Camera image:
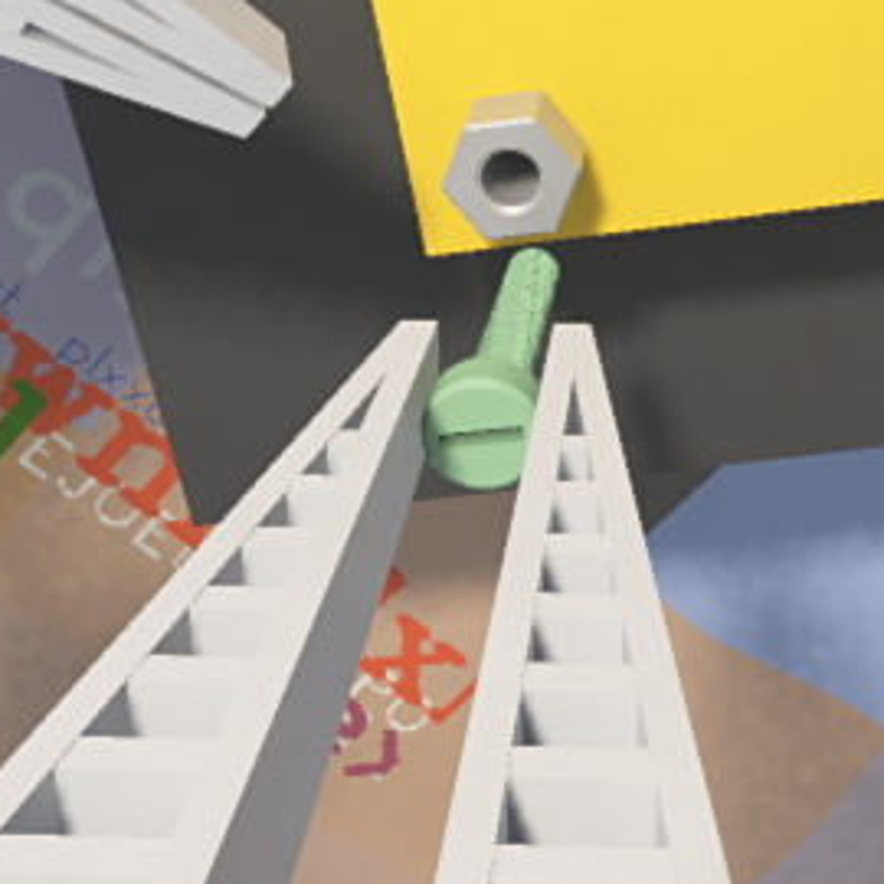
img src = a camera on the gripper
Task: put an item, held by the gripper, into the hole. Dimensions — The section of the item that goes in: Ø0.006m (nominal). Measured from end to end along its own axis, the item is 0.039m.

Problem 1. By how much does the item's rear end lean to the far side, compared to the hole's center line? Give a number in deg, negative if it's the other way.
-2
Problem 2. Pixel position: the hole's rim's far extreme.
(503, 208)
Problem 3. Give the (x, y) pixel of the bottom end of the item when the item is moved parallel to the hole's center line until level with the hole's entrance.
(539, 247)
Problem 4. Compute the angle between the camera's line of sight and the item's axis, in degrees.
24
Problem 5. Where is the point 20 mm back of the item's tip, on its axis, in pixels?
(510, 346)
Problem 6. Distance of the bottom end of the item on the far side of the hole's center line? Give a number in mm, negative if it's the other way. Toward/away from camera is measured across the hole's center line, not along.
7.3
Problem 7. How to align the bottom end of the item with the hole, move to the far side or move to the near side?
Near side
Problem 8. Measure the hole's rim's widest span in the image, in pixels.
61
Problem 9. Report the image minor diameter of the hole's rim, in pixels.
56
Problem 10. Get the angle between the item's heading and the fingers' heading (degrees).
2
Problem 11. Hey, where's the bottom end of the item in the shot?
(534, 272)
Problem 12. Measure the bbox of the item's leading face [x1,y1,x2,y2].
[509, 248, 558, 295]
